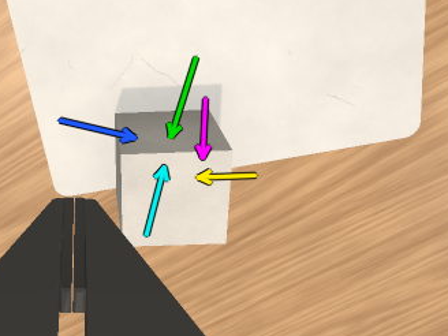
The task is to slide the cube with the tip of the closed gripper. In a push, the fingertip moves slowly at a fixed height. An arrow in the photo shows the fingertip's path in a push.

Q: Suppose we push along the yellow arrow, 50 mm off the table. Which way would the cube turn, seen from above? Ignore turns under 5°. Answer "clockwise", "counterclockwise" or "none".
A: counterclockwise
